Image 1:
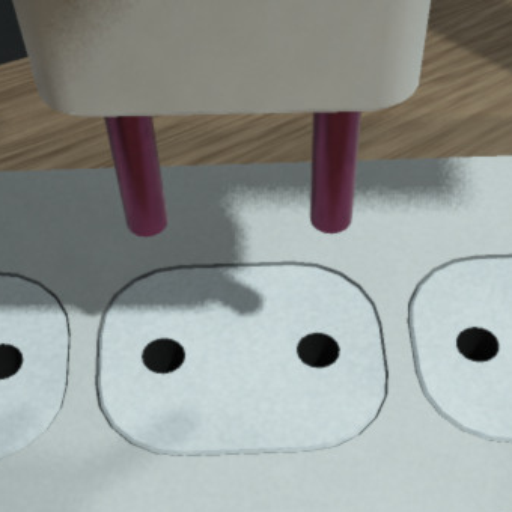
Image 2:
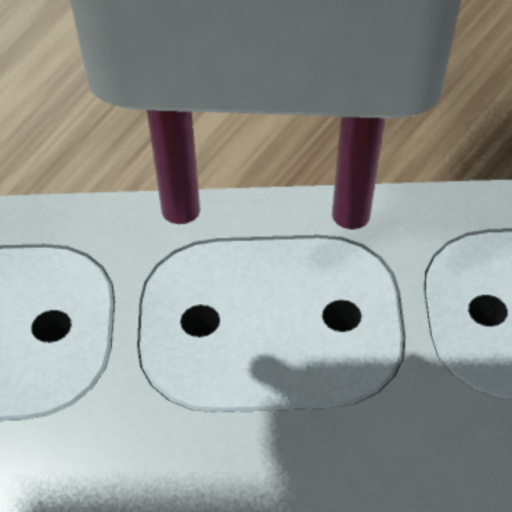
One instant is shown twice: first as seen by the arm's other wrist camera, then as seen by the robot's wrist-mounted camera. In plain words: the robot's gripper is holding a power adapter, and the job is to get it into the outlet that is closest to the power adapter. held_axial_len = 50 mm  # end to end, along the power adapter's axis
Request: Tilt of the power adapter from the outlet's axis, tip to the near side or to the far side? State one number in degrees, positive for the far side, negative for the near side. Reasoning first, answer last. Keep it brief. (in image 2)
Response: If it were straight, the power adapter would be seen about 42° from end-on
It's seen about 43° from end-on
Its back end leans 43 - 42 = 1° to the far side, so its tip points to the near side
Answer: -1

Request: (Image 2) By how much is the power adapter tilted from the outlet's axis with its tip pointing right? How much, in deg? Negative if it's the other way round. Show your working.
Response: Tip at [266, 215]
20 mm back along its center line: [266, 64]
If it were straight, that would be at [259, 65]
The difference has a component of 7.5 px right
At about 10.85 px/mm, that's 7.5 / 10.85 = 0.7 mm
Its back end leans asin(0.7 / 20) = 2° that way, so its tip points left
Answer: -2

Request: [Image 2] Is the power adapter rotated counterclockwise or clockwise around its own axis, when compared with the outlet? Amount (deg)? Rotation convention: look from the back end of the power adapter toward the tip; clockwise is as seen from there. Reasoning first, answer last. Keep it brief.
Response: Across its tip, its midline runs from [162, 212] to [369, 218]
Matched to the outlet, that would run from [162, 216] to [368, 214]
So it's rolled about 3° clockwise
Answer: Clockwise, 3°

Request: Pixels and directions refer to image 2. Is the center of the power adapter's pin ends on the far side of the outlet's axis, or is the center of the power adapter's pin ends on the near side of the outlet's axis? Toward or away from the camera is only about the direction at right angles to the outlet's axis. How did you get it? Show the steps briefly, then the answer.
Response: Image 2: tip at [266, 215], outlet at [271, 318]
Image 1: tip at [239, 222], outlet at [241, 352]
Let g be the gap along the axis, d the offset away from image 2's camera, and s the offset to the right in image 2
s ≈ 0.0 mm
In image 2 it looks 11.5 mm out along the axis: 0.58 g + 0.81 d = 11.5
In image 1 it looks 13.5 mm out along the axis: 0.58 g - 0.81 d - 0.03 s = 13.5
Solving: g = 21.6 mm, d = -1.2 mm
Answer: Near side
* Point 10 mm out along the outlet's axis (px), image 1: [240, 301]
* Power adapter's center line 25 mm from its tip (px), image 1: [225, 8]
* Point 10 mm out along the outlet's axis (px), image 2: [269, 270]
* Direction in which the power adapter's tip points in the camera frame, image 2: [-0.04, 0.50, 0.87]
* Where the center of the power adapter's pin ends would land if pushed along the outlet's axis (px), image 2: [271, 326]
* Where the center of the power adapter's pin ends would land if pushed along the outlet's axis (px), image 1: [240, 344]

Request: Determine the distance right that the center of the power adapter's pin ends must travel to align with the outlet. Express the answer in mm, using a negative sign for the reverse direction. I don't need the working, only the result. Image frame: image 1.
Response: 0.0

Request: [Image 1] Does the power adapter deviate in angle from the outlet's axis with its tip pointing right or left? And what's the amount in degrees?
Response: Right, 2°

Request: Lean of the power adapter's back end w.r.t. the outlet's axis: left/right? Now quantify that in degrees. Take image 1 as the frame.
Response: Left, 2°
